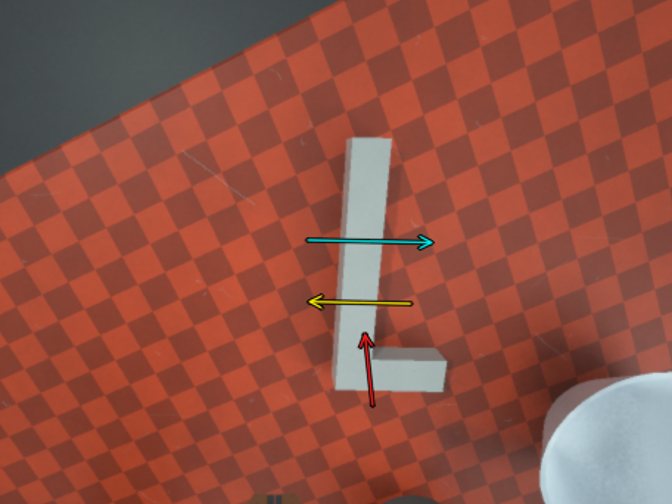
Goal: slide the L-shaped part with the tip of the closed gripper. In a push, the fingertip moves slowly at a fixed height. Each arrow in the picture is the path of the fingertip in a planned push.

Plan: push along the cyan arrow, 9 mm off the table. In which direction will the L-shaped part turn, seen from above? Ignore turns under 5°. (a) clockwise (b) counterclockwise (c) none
a
